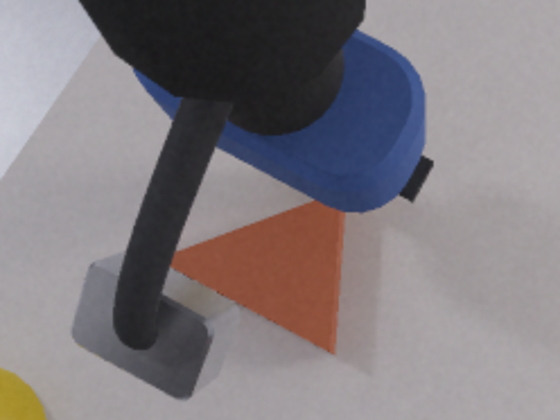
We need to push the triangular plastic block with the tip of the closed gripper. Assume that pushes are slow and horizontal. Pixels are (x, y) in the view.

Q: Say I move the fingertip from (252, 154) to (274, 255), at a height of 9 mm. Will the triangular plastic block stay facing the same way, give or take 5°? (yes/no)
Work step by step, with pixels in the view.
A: In the view, it goes mostly down.
The center of mass is at (279, 270).
The push's line passes through the center of mass.
Pushing down, through the center of mass, slides it with almost no turn.
Answer: yes
